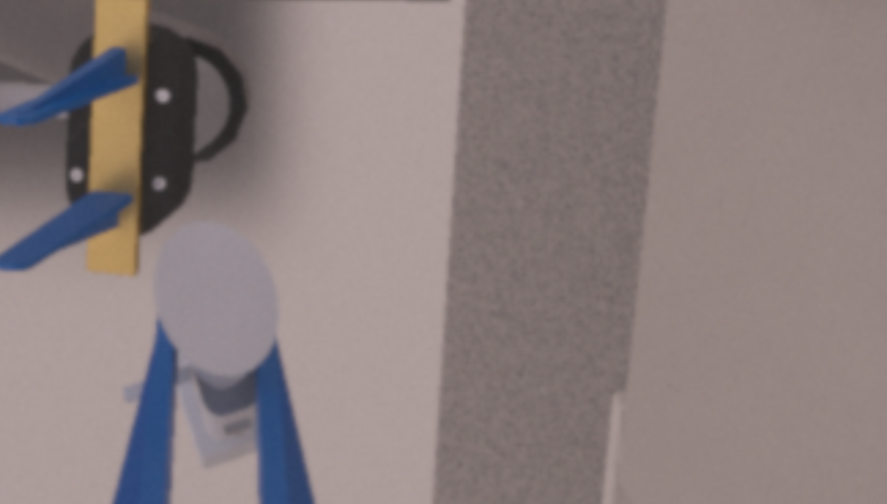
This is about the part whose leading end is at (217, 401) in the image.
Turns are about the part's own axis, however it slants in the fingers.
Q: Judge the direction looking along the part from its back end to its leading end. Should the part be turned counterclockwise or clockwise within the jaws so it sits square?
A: Clockwise

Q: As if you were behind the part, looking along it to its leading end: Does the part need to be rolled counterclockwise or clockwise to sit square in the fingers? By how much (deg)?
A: Clockwise, 19°

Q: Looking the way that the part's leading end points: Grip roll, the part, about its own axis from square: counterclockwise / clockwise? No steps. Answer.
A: Counterclockwise
